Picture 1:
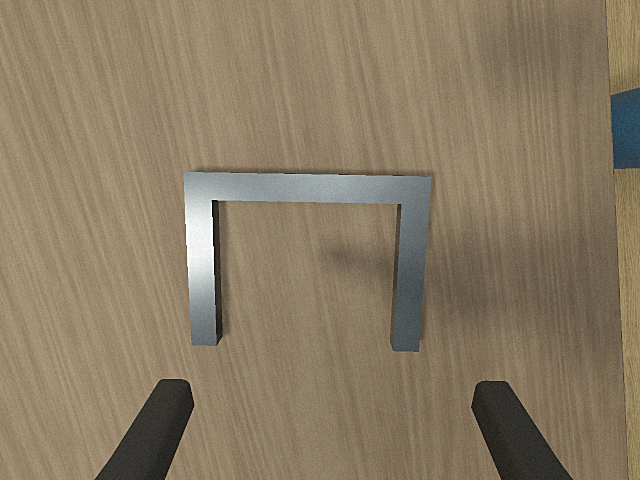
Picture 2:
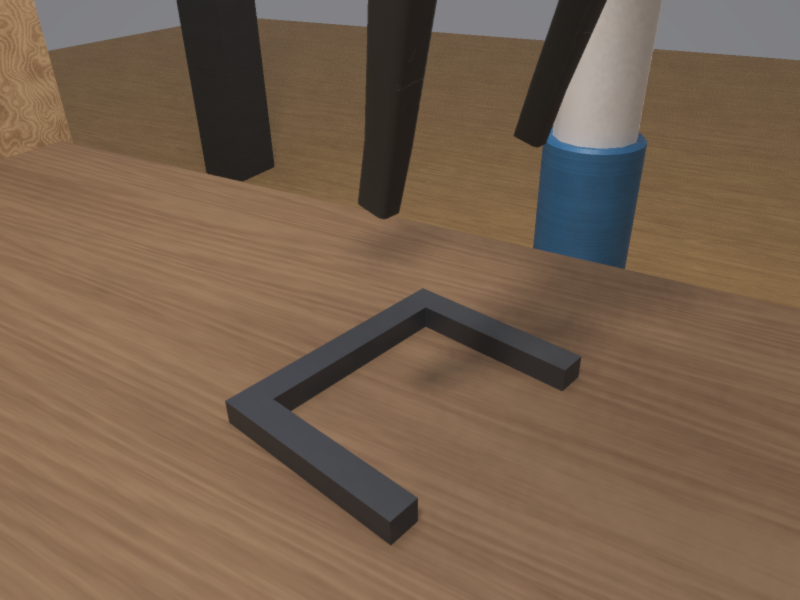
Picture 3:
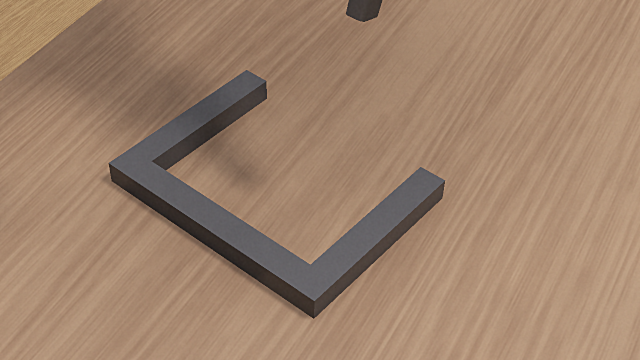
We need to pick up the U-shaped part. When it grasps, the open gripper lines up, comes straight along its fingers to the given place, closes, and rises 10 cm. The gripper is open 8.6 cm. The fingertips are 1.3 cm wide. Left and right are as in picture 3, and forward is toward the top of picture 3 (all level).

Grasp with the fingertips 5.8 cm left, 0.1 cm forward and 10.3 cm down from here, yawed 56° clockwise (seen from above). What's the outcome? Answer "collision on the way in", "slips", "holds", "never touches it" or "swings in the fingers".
slips
